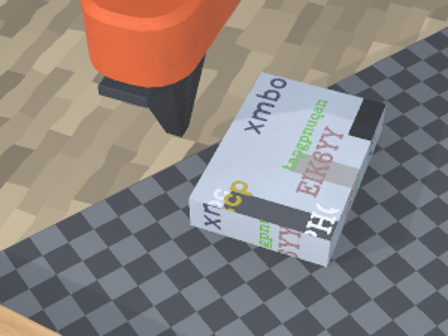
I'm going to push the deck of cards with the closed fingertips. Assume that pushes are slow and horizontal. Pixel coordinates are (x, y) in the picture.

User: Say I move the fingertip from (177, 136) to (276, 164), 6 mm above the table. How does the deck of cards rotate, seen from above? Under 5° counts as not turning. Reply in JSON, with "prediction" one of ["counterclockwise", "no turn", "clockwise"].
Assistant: {"prediction": "no turn"}

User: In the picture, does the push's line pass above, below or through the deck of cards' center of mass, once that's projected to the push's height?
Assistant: Through it

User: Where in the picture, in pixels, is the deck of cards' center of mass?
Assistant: (291, 162)
